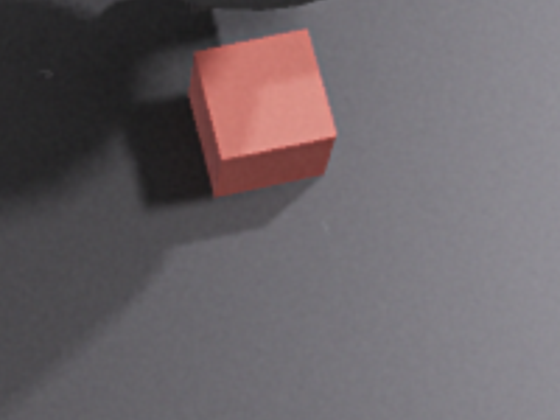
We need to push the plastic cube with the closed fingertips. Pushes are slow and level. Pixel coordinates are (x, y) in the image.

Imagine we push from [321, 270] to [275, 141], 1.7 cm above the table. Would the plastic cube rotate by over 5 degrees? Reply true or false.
false
